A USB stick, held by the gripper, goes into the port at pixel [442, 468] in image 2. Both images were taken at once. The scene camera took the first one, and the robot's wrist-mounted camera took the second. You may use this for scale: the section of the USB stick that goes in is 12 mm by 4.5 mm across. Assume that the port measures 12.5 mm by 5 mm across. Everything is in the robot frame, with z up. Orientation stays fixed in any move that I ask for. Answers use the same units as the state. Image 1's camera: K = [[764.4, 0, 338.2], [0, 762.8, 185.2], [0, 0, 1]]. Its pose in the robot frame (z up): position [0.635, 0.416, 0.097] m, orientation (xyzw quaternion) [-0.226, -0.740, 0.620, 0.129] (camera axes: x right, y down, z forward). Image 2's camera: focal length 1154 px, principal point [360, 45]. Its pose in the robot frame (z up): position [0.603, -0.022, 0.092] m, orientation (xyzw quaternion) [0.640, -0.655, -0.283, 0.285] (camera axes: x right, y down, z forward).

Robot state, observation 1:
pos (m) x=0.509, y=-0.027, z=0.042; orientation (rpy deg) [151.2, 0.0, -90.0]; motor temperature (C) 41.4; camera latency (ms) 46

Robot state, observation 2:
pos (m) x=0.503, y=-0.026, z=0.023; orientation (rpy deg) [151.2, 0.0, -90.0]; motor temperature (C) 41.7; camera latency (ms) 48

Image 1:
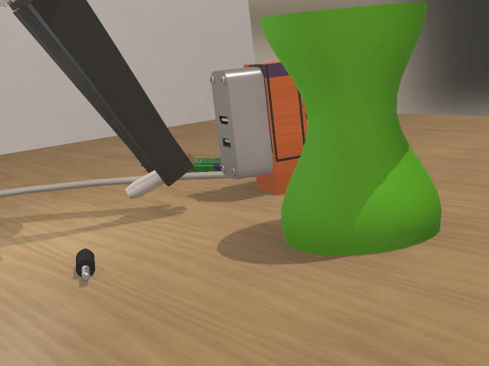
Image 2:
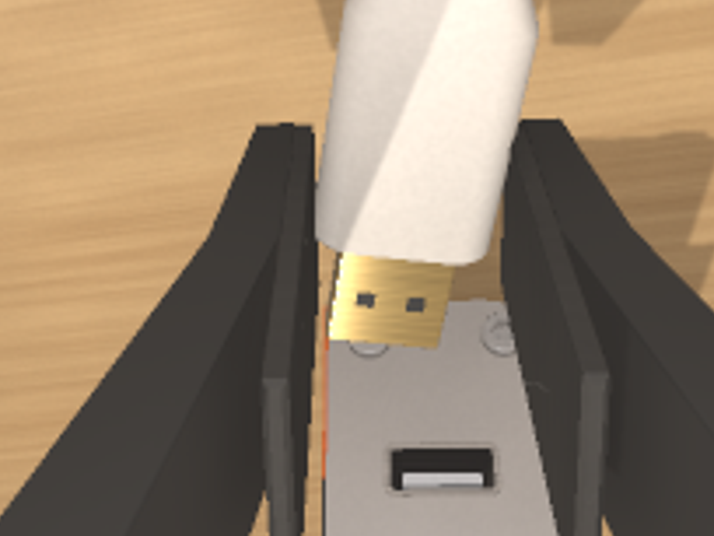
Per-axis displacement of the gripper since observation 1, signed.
x=-0.006, y=0.001, z=-0.019
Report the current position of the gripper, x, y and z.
x=0.503, y=-0.026, z=0.023
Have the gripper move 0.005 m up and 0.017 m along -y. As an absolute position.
x=0.503, y=-0.043, z=0.028
